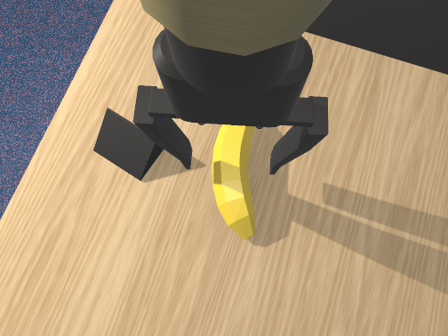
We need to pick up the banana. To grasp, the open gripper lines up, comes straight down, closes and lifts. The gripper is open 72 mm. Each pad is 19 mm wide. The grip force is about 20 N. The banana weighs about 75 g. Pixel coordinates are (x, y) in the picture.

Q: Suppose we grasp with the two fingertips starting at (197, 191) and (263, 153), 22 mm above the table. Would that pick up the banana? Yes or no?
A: No
